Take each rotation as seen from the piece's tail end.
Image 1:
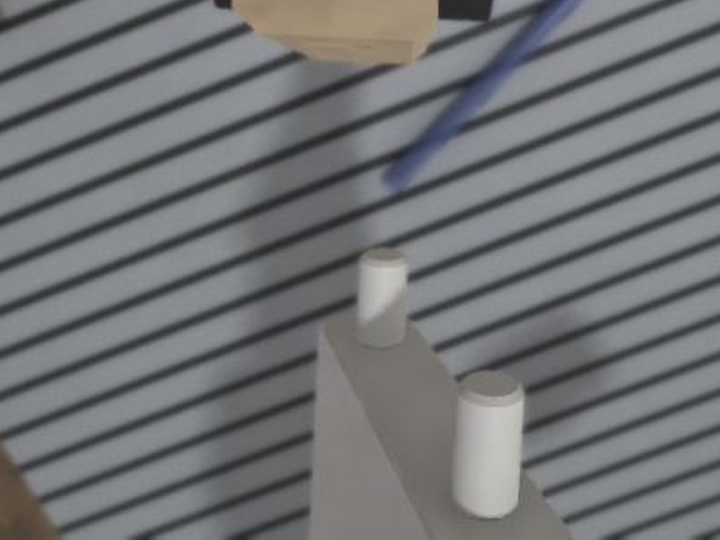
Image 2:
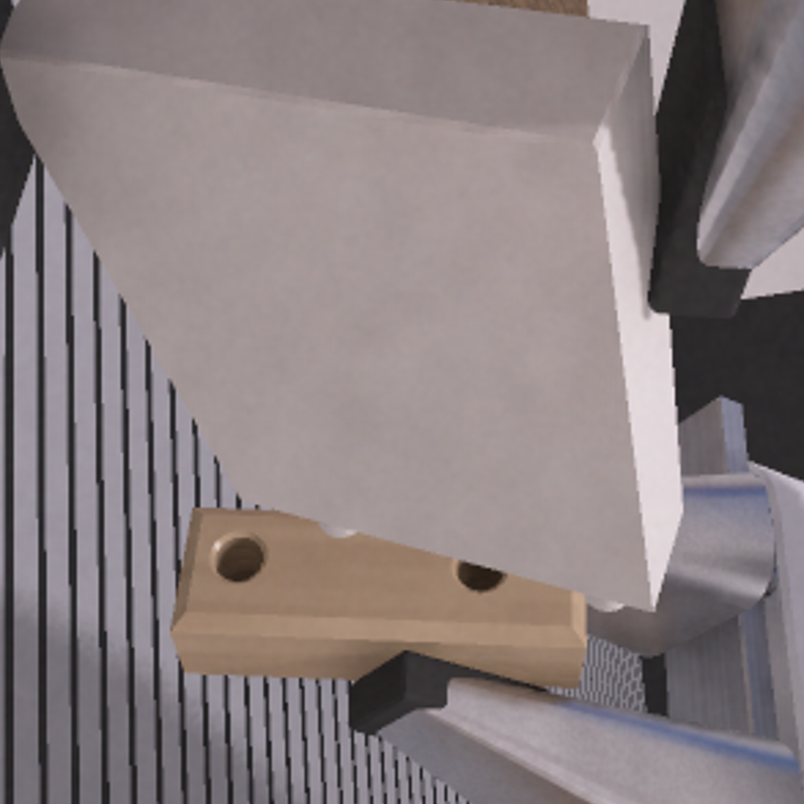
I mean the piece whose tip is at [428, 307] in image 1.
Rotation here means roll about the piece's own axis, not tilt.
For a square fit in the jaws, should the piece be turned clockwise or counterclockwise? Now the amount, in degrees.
Counterclockwise, 18°
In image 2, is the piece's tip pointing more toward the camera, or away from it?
Away
